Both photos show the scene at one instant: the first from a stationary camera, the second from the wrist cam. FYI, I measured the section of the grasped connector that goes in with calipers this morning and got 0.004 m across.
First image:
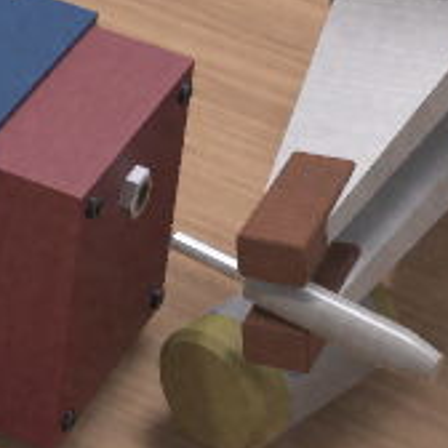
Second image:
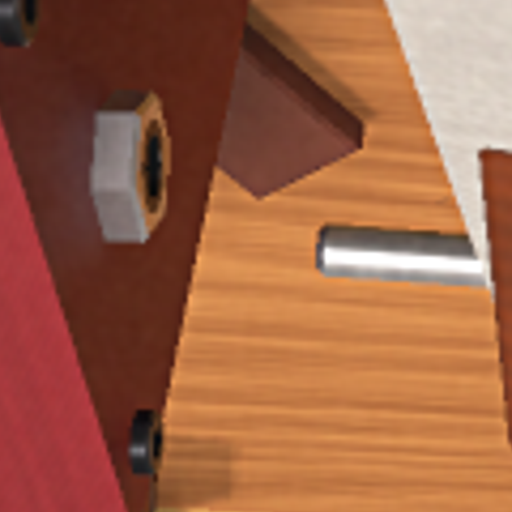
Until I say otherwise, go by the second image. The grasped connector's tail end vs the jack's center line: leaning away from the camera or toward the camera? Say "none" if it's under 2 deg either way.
away

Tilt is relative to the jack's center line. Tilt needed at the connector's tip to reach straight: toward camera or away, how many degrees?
Away, 7°

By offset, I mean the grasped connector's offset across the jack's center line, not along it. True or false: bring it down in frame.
False

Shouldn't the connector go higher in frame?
Yes

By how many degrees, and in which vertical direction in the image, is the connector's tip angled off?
3° up

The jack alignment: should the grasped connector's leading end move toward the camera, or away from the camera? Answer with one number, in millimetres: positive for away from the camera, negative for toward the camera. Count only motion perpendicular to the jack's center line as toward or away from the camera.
-7.1

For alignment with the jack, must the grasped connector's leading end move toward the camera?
yes
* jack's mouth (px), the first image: (142, 195)
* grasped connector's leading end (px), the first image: (173, 238)
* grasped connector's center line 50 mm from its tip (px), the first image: (403, 352)
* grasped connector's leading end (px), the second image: (317, 249)
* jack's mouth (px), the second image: (153, 166)
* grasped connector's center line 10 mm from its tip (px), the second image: (451, 259)
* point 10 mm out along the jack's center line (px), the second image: (293, 170)
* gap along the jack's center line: 10.7 mm
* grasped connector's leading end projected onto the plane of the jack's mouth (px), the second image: (174, 245)
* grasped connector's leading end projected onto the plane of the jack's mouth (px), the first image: (124, 220)
